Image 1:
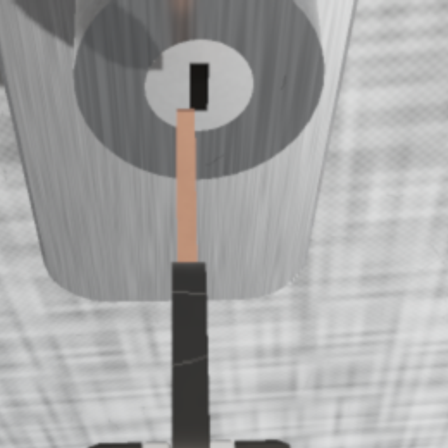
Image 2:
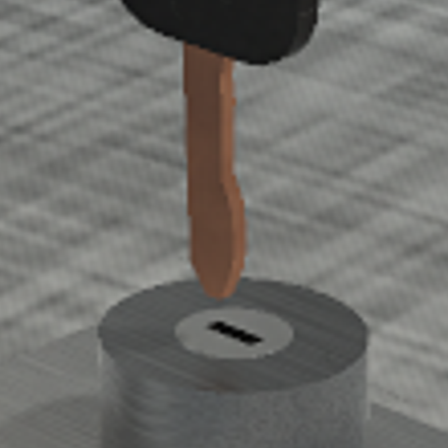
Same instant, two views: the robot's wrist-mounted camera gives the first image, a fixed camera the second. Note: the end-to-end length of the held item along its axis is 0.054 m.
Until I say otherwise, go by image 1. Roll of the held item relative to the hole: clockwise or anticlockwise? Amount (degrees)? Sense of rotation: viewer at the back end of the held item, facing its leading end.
0°

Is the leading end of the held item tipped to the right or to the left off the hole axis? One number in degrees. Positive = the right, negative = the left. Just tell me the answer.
1

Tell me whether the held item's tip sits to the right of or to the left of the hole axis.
Left

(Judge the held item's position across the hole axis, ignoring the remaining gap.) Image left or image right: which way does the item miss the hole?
Image left

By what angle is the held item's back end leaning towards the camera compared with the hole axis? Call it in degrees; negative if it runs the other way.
1

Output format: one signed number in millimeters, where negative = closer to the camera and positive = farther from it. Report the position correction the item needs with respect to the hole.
1
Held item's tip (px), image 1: [185, 115]
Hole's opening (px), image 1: [199, 87]
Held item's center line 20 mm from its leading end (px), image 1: [186, 259]
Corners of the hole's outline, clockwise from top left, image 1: [189, 62], [209, 62], [207, 110], [189, 111]
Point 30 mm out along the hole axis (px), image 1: [208, 307]
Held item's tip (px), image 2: [219, 294]
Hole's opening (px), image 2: [234, 333]
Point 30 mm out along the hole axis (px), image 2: [234, 64]
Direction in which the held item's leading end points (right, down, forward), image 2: [-0.05, 0.85, 0.53]
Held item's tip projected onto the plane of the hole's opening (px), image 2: [219, 336]
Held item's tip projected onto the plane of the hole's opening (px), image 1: [184, 83]

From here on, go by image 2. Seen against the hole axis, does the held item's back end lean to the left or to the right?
Left

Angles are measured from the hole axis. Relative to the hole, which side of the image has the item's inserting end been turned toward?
Right
